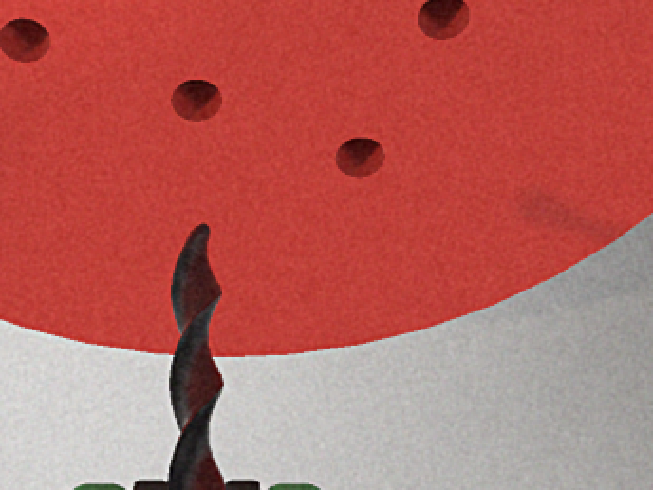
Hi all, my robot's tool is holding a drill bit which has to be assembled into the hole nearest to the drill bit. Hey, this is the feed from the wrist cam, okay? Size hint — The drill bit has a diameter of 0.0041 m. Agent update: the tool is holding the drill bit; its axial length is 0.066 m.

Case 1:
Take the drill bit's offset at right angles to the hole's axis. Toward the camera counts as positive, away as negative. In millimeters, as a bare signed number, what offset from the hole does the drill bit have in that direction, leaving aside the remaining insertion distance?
2.8
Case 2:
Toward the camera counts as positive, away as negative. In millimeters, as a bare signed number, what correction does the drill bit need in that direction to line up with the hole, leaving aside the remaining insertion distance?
-2.8
